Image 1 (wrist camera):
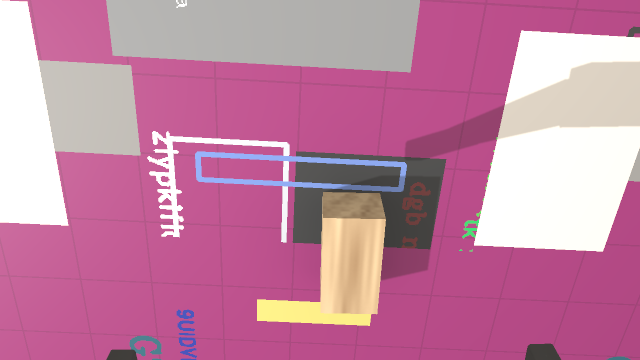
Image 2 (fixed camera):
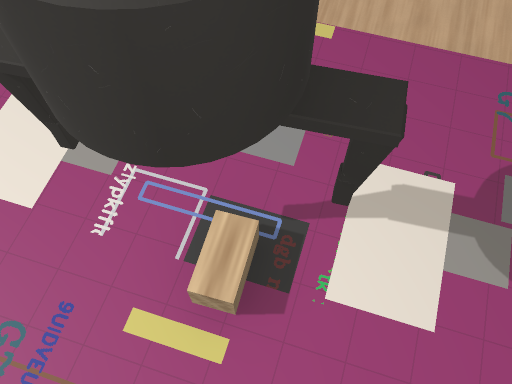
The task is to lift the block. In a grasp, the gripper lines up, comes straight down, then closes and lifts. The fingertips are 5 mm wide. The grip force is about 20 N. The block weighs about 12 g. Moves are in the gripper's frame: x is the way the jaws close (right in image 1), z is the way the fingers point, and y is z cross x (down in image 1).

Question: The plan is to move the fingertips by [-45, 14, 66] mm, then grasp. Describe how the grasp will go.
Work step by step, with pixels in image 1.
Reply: Open fingertips: [86, 261] and [346, 257]
Their height above the table: 12 mm
Way in: a finger hits the block at [363, 277].
Answer: A finger hits the block on the way in.
